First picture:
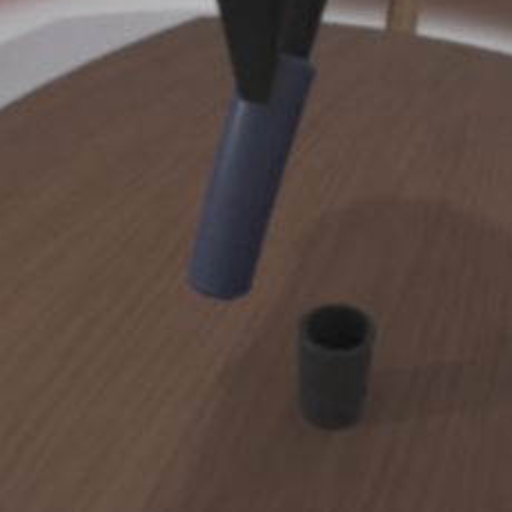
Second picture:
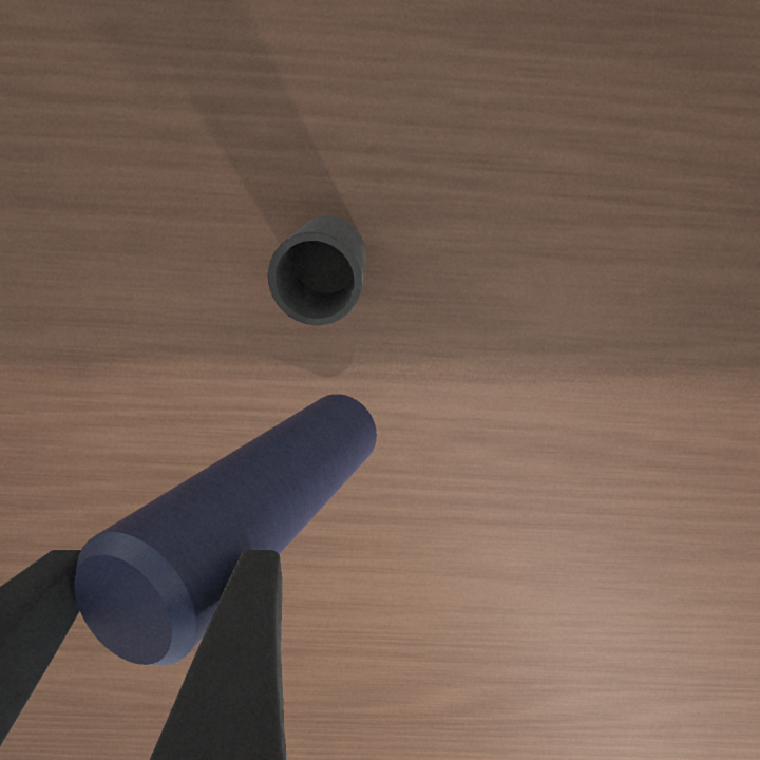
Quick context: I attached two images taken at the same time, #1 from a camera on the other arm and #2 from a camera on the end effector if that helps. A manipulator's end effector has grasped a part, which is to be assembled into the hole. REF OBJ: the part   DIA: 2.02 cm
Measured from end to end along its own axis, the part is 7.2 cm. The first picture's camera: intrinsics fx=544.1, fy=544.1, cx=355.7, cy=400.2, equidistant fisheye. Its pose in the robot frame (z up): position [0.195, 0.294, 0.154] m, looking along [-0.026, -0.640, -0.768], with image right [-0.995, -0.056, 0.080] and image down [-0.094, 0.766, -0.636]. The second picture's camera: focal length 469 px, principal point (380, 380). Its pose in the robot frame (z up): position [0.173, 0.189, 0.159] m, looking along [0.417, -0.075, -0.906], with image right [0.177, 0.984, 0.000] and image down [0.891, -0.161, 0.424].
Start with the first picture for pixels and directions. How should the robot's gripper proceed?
Tilt the part's tail end 16° left and 15° towards the camera, pivoting on its tip. Shift the part 36.9 mm right and 5.9 mm towards the camera. Then slide it straight in.
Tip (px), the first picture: (217, 287)
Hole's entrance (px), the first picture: (337, 327)
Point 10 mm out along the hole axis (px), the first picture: (339, 303)
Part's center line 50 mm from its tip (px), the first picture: (259, 127)
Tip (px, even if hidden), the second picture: (343, 428)
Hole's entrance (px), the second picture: (314, 281)
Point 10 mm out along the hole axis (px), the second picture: (309, 290)
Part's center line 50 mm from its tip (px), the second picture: (226, 524)
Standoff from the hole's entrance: 12.9 mm
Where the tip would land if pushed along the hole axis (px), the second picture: (346, 405)
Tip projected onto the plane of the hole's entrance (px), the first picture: (221, 319)
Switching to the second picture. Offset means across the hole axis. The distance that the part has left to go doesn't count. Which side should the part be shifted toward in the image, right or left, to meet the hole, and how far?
Left, 17.0 mm
